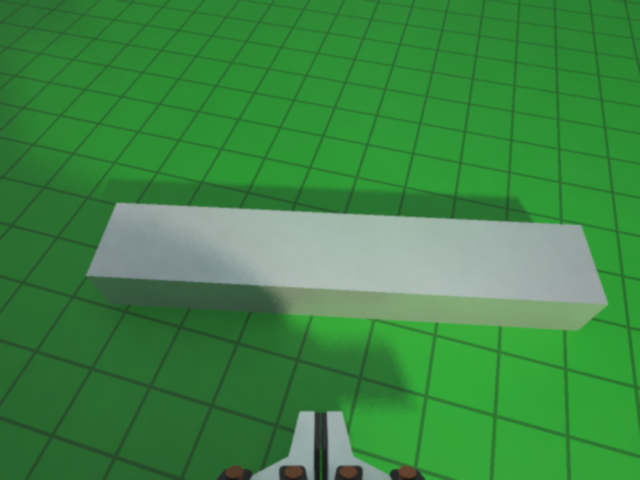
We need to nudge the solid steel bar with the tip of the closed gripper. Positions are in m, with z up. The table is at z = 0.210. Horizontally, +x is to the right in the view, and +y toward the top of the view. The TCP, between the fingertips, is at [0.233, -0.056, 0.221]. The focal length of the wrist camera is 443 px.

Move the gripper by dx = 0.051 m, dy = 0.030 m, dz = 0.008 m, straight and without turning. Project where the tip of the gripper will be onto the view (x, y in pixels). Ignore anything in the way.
[463, 340]

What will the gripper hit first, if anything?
Nothing

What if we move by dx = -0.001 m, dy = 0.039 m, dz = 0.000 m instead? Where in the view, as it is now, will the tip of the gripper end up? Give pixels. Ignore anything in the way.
[318, 327]

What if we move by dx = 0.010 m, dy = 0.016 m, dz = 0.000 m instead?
[349, 386]

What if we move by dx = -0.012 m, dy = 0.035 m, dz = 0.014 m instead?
[287, 320]

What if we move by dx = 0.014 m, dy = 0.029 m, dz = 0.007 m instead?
[360, 345]

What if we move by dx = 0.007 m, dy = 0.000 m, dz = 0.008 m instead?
[343, 430]
